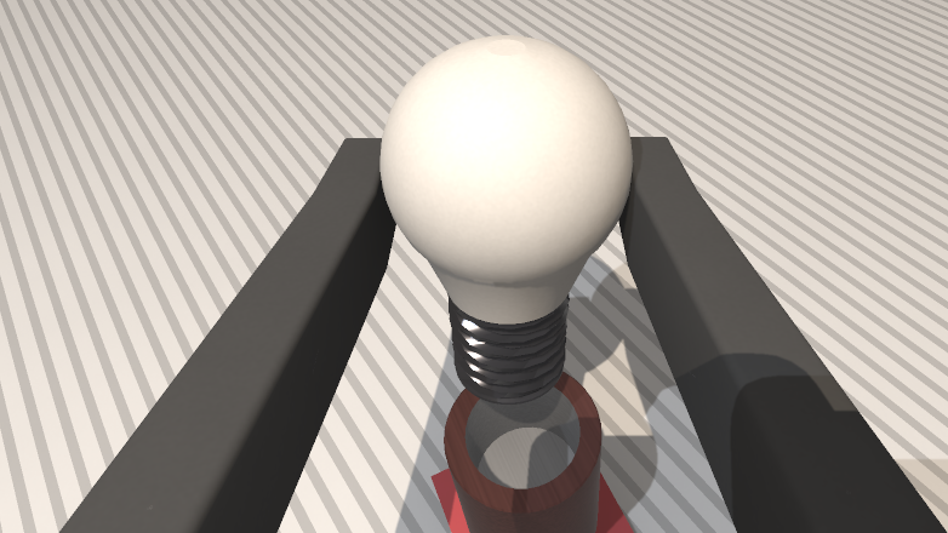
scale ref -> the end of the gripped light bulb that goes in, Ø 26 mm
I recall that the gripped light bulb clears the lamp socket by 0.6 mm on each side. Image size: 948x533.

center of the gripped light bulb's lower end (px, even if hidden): (509, 361)
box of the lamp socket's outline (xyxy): [465, 379, 579, 488]
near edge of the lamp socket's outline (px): (530, 488)
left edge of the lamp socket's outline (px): (465, 439)
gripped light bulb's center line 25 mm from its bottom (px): (508, 281)
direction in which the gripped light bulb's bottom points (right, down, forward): [-0.02, 0.81, 0.59]
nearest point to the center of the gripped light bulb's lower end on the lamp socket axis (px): (518, 399)
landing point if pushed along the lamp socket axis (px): (514, 394)
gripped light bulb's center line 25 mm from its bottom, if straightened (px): (501, 297)

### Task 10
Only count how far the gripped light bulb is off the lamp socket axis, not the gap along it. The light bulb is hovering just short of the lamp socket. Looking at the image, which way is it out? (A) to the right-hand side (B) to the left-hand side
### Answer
B

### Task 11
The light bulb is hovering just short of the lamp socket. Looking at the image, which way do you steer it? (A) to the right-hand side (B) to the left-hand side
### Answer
A

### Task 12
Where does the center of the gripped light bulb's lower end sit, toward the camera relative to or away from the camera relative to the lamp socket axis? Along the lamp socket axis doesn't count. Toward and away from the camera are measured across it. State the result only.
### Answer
away

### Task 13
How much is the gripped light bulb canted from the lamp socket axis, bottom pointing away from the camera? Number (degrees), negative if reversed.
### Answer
-9

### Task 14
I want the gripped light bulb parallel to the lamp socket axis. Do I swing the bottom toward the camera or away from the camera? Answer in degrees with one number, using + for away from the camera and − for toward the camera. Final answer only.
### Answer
9

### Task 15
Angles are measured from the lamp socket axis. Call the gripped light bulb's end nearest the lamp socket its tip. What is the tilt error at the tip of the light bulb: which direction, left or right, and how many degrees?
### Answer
Left, 5°

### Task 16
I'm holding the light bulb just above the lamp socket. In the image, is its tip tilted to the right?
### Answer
No
